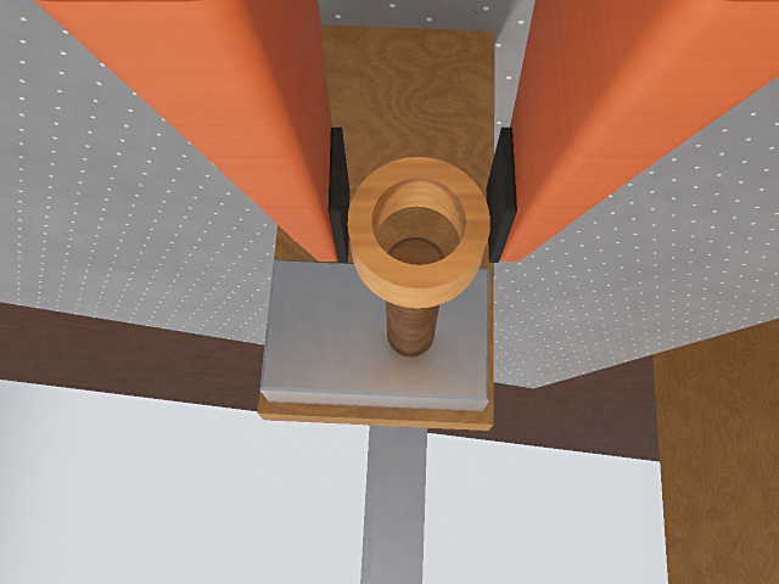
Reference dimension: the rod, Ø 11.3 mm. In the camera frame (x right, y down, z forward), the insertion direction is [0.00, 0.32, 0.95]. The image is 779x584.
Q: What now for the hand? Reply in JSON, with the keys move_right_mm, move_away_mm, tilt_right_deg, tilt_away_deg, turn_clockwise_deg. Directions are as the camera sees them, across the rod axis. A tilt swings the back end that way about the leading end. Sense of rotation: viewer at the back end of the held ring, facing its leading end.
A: {"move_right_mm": -0.1, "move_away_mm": 6.7, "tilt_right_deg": 0, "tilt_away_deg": 1, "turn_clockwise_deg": 0}
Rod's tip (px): (415, 263)
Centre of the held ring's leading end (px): (417, 246)
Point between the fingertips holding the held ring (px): (418, 225)
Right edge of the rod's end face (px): (440, 264)
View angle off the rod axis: 22°
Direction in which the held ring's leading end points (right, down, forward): [0.00, 0.30, 0.95]
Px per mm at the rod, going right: 5.5
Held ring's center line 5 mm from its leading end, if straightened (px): (418, 232)
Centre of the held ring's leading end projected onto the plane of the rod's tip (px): (413, 298)
